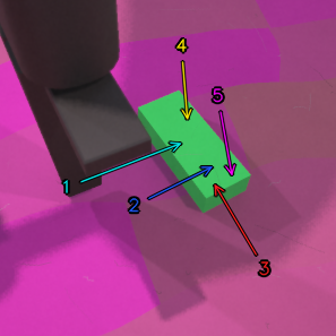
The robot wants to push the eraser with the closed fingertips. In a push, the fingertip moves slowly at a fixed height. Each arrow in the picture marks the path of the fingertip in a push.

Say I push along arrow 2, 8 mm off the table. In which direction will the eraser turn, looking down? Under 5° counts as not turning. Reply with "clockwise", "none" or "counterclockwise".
counterclockwise
